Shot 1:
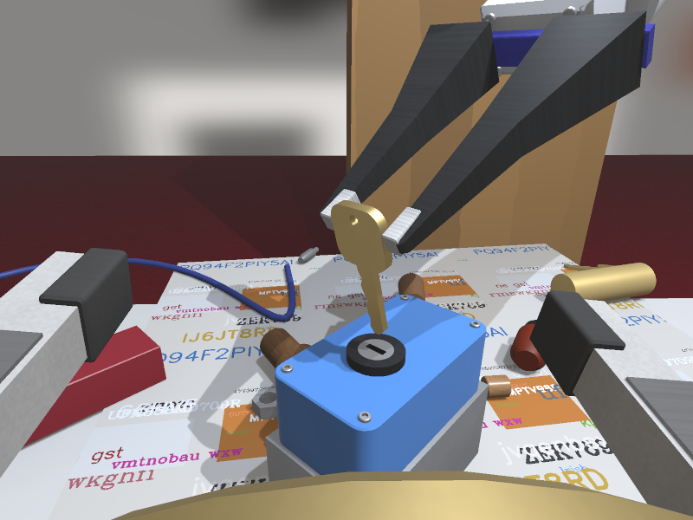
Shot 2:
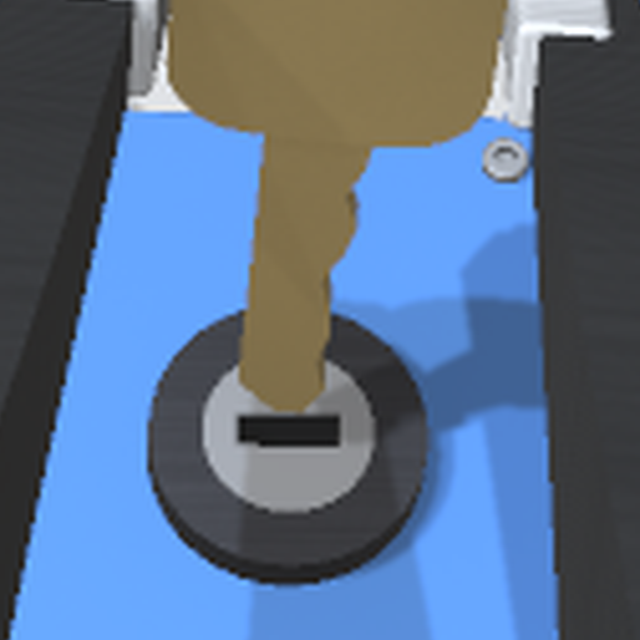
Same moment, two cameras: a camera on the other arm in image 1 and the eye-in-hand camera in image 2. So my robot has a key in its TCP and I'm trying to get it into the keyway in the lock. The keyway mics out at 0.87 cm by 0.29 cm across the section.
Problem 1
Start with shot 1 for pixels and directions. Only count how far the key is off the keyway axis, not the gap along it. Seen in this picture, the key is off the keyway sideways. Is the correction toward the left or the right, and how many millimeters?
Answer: Toward the left, 0.9 mm
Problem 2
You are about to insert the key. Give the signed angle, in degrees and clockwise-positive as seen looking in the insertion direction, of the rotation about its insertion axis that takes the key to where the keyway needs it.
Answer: -5°
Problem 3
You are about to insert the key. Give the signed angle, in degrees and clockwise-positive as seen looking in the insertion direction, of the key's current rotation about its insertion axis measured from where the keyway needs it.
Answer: +5°
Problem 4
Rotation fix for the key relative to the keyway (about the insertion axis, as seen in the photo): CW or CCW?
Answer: CCW
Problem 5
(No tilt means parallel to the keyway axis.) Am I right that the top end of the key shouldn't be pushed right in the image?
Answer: No
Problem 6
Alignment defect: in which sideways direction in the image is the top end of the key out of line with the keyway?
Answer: Left
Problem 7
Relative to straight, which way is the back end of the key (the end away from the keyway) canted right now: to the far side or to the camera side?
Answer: Camera side
